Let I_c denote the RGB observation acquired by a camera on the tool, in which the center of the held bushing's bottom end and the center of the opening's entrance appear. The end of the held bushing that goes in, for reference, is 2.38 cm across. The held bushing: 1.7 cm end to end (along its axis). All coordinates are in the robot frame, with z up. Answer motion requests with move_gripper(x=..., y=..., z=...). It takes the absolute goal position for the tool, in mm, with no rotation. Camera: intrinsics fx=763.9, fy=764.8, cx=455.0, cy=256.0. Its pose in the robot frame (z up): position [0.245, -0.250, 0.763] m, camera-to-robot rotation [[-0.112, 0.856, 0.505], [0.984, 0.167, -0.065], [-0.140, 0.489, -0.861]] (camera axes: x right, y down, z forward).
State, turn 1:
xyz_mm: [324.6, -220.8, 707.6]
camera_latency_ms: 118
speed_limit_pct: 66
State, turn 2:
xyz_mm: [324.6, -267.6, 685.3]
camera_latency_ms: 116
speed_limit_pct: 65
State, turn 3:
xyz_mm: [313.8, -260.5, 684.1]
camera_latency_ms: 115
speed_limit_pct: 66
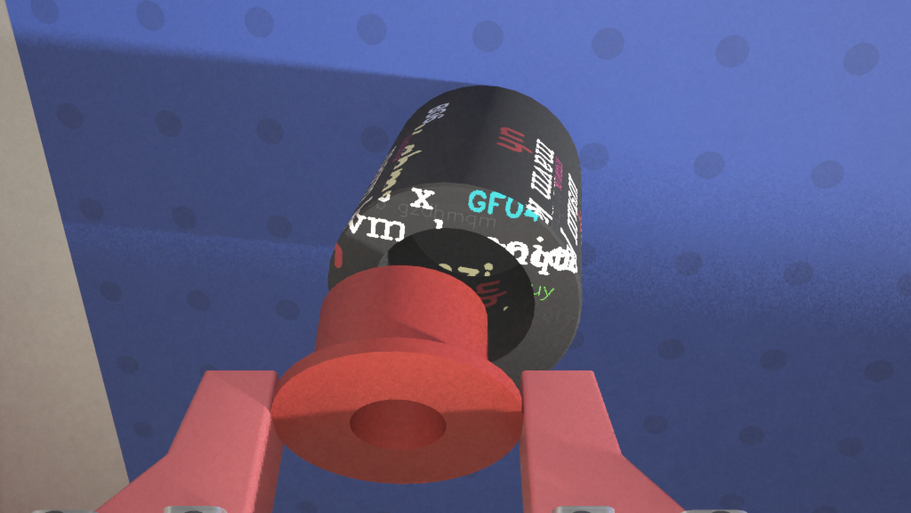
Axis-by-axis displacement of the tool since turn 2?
[-10.8, 7.1, -1.2]

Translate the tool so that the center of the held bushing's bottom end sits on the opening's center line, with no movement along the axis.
move_gripper(x=312.6, y=-254.5, z=684.1)
